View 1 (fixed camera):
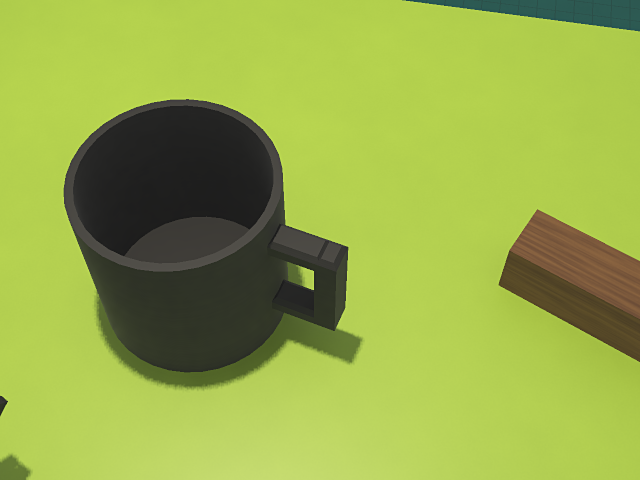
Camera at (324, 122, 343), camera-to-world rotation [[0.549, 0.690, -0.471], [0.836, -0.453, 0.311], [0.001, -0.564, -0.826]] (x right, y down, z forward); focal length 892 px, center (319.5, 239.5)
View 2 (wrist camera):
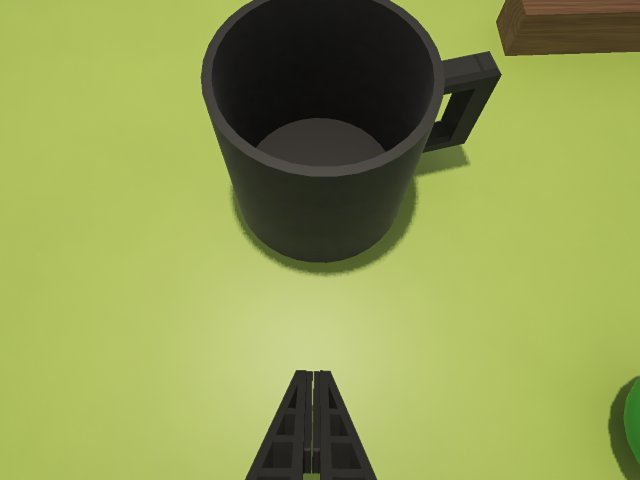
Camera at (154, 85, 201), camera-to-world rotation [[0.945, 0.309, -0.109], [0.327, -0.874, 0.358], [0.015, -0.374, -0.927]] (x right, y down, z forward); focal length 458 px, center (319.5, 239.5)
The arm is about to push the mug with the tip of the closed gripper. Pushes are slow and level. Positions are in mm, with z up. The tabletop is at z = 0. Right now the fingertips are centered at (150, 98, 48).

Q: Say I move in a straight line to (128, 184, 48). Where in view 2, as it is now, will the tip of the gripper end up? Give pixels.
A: (334, 145)

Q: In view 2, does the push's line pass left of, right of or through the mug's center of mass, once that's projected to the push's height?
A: Through it

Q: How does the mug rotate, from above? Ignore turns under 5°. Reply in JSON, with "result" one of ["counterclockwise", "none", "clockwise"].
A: {"result": "none"}
